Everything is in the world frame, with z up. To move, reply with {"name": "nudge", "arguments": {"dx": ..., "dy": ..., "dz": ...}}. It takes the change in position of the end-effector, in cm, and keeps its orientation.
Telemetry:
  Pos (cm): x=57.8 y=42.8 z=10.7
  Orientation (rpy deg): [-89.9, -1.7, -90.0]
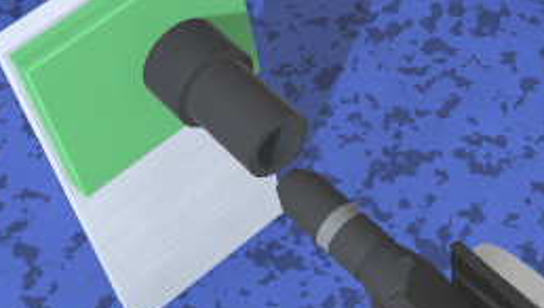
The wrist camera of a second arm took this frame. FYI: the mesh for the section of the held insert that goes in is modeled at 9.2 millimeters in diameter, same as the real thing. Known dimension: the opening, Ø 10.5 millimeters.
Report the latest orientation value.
[-89.9, -1.7, -90.0]
